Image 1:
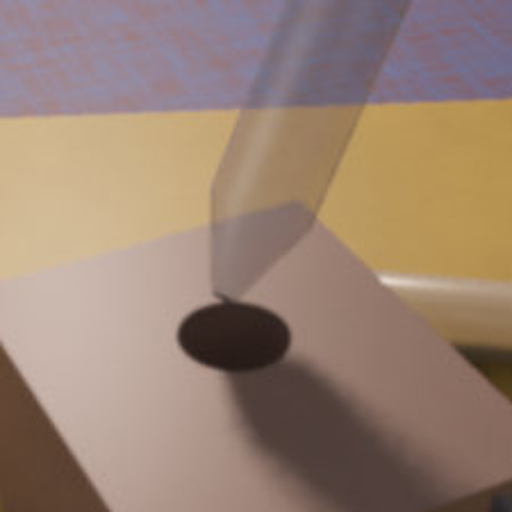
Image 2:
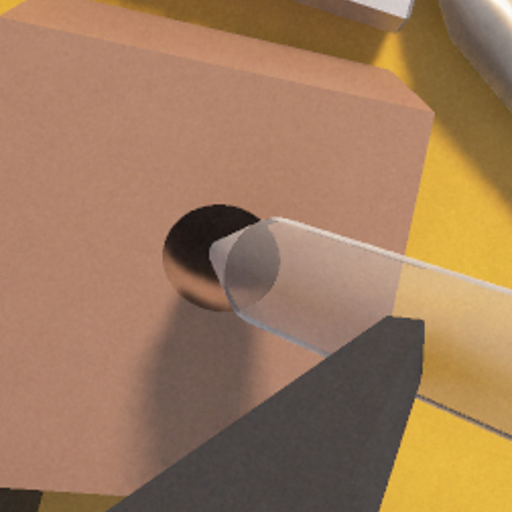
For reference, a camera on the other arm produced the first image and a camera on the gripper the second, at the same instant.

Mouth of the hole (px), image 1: (234, 335)
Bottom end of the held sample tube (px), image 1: (223, 297)
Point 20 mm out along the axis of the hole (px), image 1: (238, 252)
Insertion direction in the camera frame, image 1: [0.01, 0.68, 0.73]
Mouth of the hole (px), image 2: (222, 259)
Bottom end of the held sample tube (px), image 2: (220, 253)
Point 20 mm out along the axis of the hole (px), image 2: (224, 292)
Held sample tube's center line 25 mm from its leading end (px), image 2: (292, 280)
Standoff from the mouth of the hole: 7.3 mm
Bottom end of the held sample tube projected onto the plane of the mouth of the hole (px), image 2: (220, 242)
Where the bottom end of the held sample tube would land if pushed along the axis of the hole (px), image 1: (221, 327)
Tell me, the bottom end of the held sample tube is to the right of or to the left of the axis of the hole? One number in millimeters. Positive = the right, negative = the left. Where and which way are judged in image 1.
-2.6
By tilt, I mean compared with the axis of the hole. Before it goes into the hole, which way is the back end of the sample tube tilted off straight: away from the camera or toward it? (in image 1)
The back end is tilted 23° away from the camera.
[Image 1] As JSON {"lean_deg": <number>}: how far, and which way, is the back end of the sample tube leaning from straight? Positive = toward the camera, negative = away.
{"lean_deg": -23}
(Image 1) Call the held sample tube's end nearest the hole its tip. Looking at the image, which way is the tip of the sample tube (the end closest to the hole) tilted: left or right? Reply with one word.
left
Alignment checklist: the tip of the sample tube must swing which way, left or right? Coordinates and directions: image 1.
right
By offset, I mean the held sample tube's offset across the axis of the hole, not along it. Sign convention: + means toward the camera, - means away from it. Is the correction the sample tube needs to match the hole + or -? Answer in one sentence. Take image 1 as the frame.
The correction is +.
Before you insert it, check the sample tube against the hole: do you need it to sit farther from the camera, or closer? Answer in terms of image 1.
Closer
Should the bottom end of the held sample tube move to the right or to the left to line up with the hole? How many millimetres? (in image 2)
0.2 mm right
